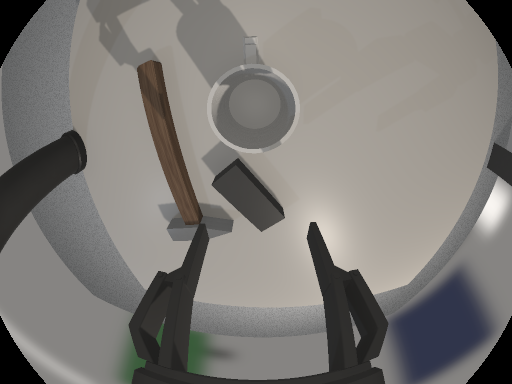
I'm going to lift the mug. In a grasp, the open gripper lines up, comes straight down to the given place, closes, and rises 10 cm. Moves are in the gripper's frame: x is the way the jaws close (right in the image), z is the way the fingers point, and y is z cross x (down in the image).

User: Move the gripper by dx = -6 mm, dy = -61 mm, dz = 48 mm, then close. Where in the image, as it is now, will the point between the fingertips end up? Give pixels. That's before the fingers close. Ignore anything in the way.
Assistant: (250, 149)

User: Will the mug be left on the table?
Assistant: Yes.

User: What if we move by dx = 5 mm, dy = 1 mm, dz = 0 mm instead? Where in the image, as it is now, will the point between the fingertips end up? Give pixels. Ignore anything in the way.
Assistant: (263, 233)

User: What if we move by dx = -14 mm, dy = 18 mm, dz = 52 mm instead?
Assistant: (245, 213)

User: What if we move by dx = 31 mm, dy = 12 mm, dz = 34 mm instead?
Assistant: (285, 218)

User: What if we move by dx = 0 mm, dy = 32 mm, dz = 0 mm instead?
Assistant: (258, 254)
